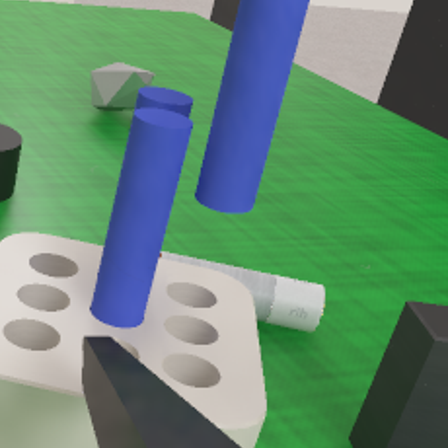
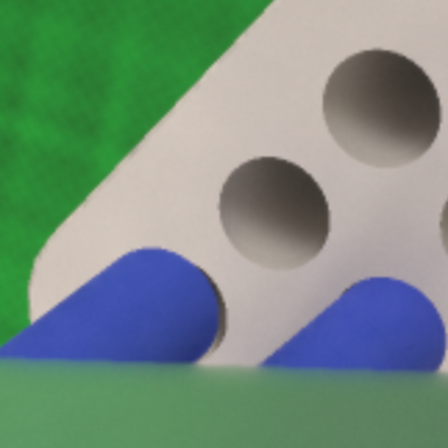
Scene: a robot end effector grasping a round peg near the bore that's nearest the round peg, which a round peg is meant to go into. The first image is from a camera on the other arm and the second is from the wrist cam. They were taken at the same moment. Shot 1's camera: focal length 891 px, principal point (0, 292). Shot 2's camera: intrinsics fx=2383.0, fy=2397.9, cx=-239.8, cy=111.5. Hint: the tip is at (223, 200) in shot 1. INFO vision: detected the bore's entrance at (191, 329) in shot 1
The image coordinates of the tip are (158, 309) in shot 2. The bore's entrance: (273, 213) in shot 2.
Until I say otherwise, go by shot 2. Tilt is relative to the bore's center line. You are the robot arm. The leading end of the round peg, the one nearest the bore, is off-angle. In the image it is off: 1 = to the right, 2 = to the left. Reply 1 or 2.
2
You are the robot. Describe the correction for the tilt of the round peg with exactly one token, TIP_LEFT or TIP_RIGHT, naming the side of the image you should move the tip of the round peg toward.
TIP_RIGHT
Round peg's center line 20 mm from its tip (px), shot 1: (250, 94)
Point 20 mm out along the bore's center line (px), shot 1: (217, 239)
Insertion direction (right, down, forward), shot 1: [-0.14, 0.86, 0.49]
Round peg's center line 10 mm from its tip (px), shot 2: (112, 346)
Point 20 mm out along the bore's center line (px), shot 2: (186, 276)
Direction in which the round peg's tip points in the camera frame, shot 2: [0.50, -0.23, 0.83]
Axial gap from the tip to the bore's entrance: 28 mm
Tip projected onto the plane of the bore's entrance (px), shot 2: (284, 217)
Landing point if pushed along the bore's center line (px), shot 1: (186, 330)
